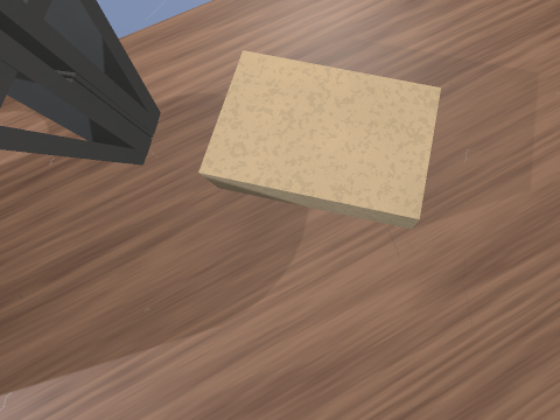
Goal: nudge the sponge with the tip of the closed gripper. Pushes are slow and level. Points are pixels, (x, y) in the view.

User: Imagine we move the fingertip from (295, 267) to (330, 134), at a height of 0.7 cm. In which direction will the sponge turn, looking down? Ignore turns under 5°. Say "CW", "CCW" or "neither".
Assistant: neither
